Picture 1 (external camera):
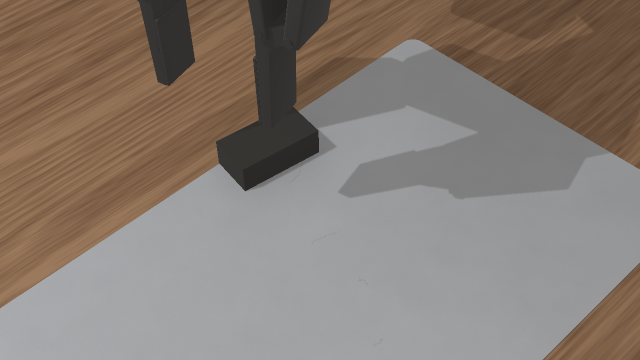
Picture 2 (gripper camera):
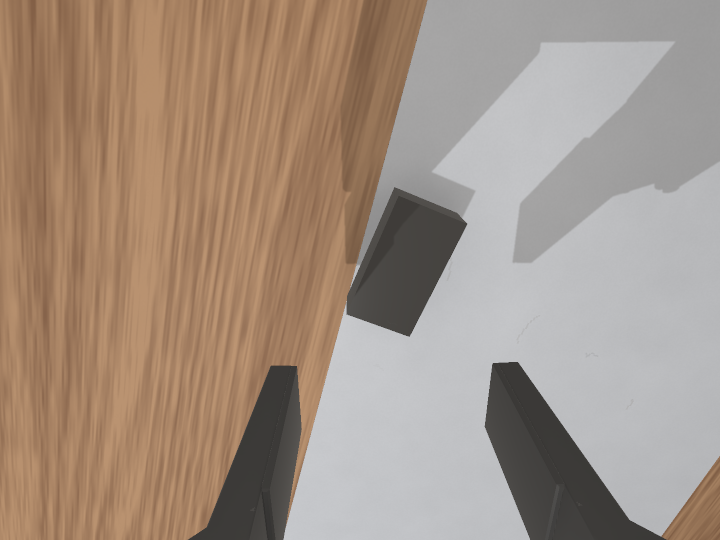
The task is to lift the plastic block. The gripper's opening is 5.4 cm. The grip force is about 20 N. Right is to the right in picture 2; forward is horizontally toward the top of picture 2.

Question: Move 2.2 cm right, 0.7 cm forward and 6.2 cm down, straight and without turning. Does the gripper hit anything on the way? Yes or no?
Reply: Yes
